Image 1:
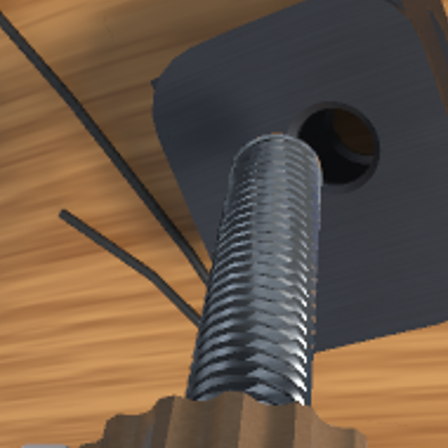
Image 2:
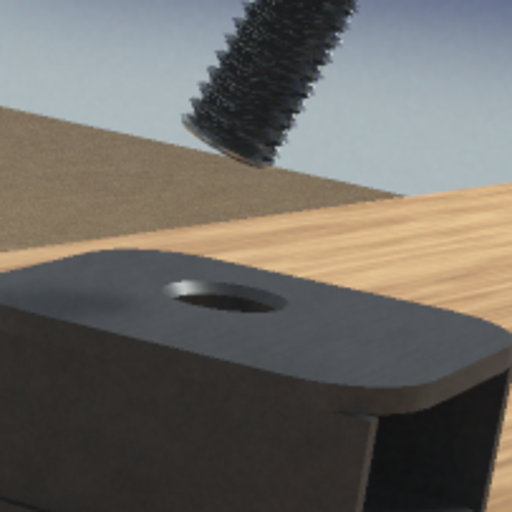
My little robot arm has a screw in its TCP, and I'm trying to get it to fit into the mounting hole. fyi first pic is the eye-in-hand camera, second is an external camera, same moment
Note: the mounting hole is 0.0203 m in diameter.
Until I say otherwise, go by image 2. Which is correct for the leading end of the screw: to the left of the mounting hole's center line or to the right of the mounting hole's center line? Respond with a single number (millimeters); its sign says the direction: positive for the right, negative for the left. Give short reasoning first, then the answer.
Tip at [225, 145], mounting hole at [225, 296]
Gap along the axis ≈ 28.5 mm
Pushed straight in, it lands at [205, 296]
Its miss has a component of 20.5 px to the left
Scale that way ≈ 5.29 px/mm
Offset = 20.5 / 5.29 = 3.9 mm
Final answer: -3.9
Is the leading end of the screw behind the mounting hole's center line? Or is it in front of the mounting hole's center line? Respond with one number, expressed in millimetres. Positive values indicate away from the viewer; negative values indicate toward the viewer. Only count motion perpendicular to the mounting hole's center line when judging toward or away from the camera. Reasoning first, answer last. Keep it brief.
Image 2: tip at [225, 145], mounting hole at [225, 296]
Image 1: tip at [277, 170], mounting hole at [332, 148]
Let g be the gap along the axis, d the offset away from image 2's camera, and s the offset to the right in image 2
s ≈ -3.9 mm
In image 2 it looks 27.3 mm out along the axis: 0.98 g + 0.21 d = 27.3
In image 1 it looks 12.3 mm out along the axis: 0.33 g - 0.94 d - 0.12 s = 12.3
Solving: g = 28.4 mm, d = -2.6 mm
Final answer: -2.6
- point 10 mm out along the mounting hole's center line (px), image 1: [320, 157]
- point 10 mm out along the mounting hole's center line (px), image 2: [233, 244]
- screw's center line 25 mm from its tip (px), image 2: [294, 19]
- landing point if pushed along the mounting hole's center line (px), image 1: [314, 144]
